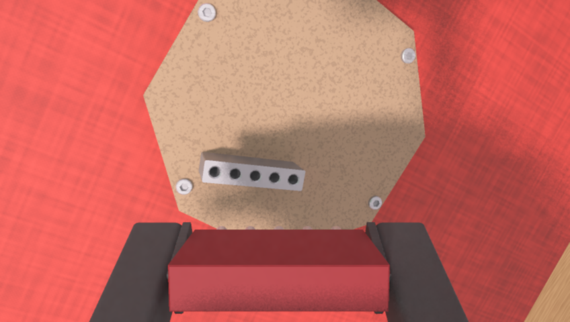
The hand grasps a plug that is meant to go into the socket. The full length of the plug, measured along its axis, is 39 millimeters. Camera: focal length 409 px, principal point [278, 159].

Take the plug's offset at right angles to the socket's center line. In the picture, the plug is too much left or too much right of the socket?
Too much left
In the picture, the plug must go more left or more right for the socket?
More right
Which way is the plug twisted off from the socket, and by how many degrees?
Counterclockwise, 9°
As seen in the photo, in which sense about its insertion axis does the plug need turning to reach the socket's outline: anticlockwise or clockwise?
clockwise
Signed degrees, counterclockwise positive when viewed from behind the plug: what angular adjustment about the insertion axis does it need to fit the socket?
-9
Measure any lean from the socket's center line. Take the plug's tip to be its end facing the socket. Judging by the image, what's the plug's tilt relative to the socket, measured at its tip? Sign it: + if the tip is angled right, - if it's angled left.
16°
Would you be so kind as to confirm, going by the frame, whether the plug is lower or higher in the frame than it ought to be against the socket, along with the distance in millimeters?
Lower, 2.3 mm
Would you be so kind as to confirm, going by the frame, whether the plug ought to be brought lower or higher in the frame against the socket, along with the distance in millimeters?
Higher, 2.3 mm
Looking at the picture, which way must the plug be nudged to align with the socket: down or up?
Up
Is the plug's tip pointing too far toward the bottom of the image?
Yes
